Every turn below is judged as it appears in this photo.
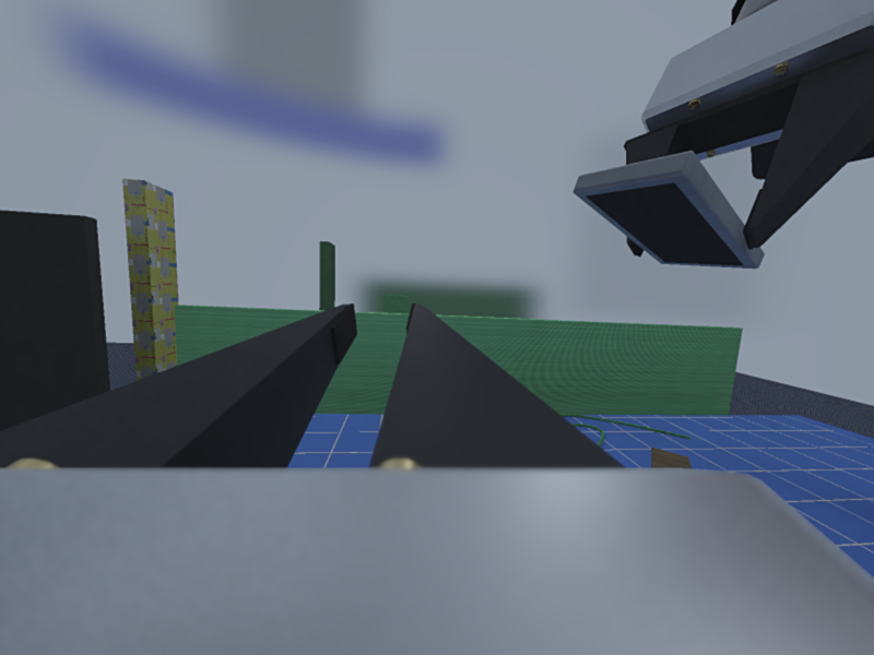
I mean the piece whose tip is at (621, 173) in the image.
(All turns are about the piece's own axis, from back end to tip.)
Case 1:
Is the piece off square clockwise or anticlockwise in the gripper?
clockwise
